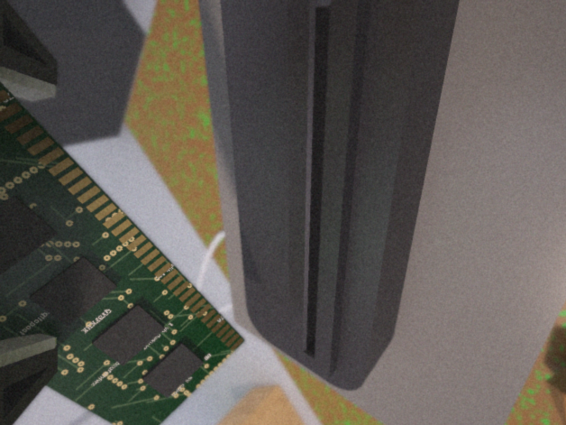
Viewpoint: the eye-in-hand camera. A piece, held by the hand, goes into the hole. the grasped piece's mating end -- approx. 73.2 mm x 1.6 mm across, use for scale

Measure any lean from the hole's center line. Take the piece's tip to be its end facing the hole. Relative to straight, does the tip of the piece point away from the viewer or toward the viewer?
toward
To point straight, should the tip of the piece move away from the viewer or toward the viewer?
away
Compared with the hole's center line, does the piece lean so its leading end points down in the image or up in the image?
up
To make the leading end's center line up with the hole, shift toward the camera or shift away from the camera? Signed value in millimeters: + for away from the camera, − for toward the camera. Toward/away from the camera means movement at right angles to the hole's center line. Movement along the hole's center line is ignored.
-20.4
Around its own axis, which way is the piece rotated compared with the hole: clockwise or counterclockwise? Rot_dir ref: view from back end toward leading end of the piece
counterclockwise
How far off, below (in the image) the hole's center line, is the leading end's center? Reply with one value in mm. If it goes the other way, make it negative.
-13.0
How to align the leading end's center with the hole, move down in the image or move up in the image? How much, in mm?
down, 13.0 mm
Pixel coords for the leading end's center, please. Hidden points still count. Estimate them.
(147, 236)
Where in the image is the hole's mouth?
(312, 224)
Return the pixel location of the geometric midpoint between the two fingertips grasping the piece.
(45, 216)
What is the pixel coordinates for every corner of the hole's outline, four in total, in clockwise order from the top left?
(313, 11), (326, 10), (312, 354), (304, 349)
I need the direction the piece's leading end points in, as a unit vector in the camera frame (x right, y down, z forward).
[0.72, -0.64, 0.28]
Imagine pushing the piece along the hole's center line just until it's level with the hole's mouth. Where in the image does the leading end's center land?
(231, 199)
